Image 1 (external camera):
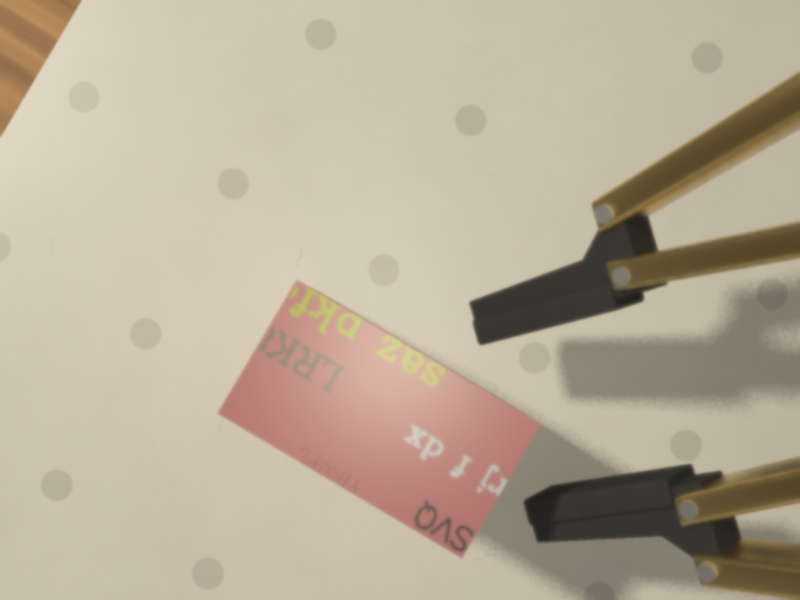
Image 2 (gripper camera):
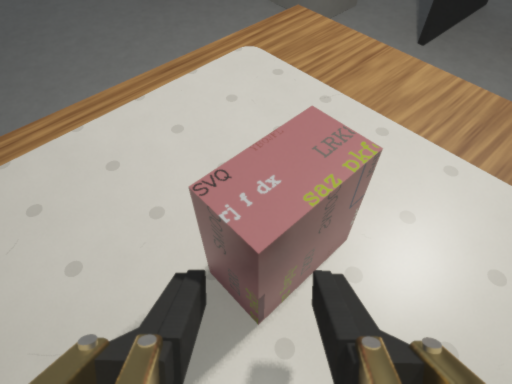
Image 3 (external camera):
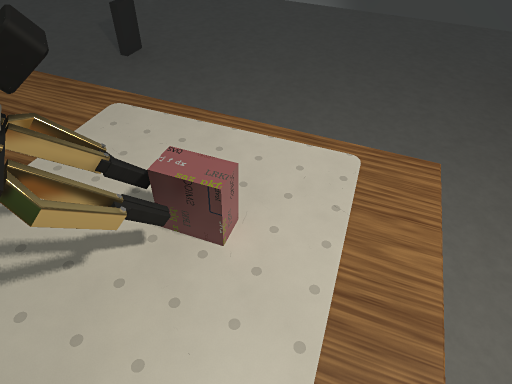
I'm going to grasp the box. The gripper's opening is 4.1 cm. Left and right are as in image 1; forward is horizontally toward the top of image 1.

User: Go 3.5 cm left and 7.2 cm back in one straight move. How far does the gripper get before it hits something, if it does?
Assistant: About 1.0 cm
